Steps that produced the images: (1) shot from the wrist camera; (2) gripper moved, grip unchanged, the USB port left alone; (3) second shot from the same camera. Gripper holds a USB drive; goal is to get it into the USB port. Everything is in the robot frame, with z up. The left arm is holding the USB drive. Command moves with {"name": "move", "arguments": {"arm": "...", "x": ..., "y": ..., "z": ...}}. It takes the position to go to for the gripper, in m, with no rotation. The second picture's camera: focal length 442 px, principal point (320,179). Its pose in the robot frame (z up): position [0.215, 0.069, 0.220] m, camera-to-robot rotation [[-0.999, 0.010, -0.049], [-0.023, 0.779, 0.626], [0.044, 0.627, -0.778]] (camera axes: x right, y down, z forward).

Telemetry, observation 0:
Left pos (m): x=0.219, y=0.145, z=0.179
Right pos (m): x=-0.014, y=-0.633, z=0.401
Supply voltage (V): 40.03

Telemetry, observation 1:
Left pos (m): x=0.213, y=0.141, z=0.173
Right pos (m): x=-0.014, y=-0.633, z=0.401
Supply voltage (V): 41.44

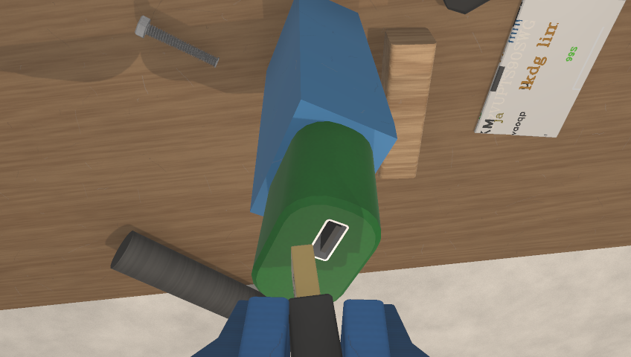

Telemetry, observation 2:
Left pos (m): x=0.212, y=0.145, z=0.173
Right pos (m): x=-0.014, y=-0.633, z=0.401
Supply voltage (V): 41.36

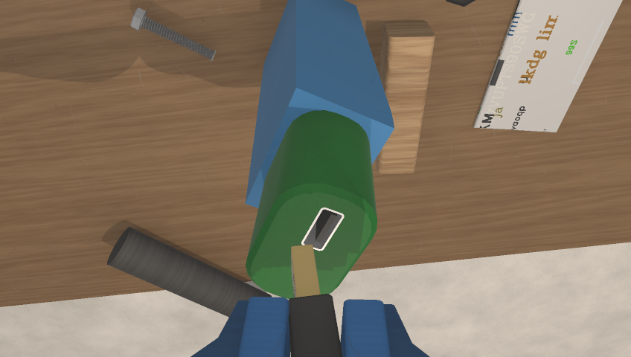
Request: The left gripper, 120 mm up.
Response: {"name": "move", "arguments": {"arm": "left", "x": 0.212, "y": 0.145, "z": 0.293}}
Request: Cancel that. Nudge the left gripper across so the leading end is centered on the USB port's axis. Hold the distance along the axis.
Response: {"name": "move", "arguments": {"arm": "left", "x": 0.208, "y": 0.147, "z": 0.173}}
